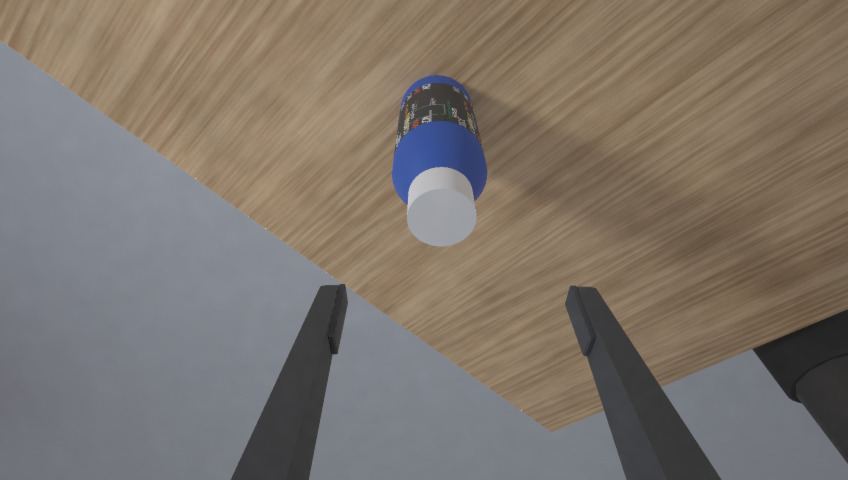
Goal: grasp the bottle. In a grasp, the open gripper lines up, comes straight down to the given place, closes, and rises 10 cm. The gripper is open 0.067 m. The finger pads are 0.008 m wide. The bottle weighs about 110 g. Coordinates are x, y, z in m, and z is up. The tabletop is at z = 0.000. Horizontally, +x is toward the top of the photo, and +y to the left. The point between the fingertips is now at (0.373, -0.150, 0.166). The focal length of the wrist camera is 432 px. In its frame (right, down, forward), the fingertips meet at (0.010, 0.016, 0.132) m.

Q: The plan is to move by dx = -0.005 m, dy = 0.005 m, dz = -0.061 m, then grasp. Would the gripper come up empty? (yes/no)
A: no

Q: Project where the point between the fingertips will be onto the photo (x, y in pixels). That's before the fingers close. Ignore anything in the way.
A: (437, 200)

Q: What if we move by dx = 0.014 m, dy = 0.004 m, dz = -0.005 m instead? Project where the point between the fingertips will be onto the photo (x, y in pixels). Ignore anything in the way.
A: (443, 247)

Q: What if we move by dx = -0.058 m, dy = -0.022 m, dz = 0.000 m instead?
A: (506, 402)

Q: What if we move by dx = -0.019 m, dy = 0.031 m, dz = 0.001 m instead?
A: (360, 339)

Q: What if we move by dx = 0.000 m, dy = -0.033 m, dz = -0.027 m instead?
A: (546, 240)
